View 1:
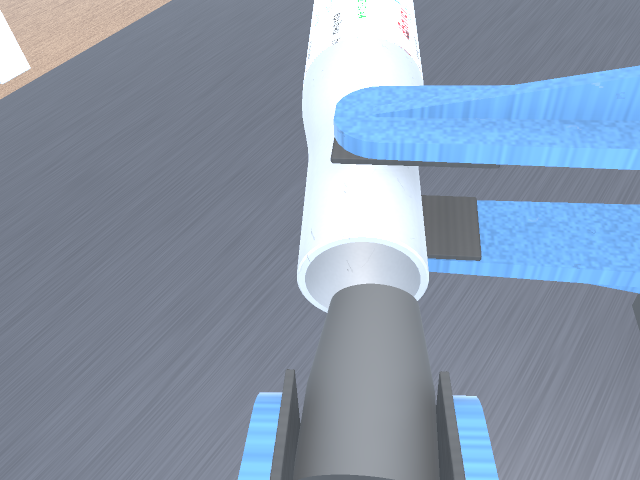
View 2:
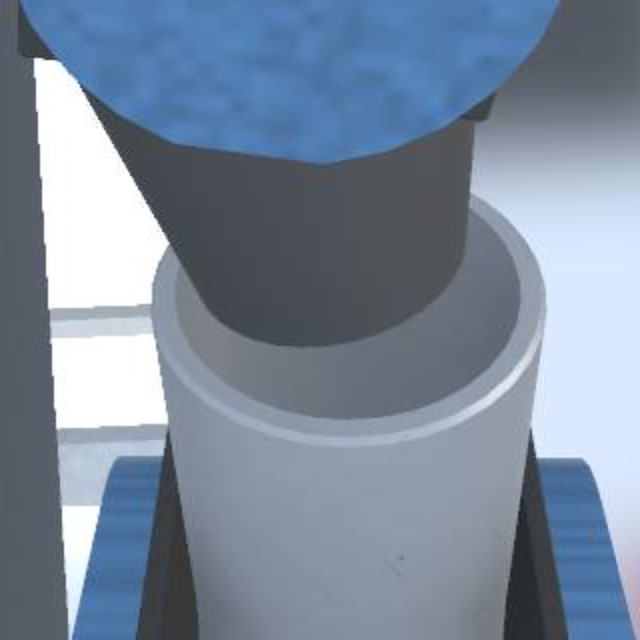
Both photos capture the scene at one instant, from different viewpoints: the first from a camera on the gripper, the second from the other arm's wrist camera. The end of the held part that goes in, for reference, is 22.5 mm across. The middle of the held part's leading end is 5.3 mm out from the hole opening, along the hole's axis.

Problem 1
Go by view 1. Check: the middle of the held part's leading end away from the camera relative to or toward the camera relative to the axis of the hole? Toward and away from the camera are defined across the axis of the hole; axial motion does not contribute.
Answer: Away

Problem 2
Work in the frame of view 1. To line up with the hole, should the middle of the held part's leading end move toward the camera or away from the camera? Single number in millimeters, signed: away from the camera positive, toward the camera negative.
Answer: -1.1

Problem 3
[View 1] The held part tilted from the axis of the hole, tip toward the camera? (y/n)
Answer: Yes

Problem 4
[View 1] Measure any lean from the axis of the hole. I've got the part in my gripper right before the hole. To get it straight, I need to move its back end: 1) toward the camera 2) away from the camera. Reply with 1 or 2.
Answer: 1

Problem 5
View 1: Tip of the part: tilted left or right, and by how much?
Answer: Right by 3°

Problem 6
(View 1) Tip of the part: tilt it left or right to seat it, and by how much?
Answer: Left by 3°
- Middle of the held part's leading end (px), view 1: [374, 306]
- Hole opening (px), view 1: [362, 281]
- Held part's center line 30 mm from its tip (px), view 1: [366, 467]
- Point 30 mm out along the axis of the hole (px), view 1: [362, 423]
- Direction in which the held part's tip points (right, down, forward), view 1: [0.10, -0.82, 0.57]
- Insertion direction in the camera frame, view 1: [0.05, -0.72, 0.69]
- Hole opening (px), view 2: [345, 281]
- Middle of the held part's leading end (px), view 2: [328, 248]
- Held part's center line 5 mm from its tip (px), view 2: [313, 184]
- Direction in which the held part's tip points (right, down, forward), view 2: [0.20, 0.80, 0.57]
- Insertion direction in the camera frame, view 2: [0.05, 0.77, 0.63]
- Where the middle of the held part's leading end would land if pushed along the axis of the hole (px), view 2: [329, 307]
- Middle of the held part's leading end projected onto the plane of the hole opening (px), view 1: [374, 285]

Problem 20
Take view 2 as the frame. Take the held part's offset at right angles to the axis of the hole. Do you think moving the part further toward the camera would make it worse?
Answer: Yes

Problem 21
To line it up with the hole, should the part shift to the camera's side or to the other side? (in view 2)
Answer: the other side
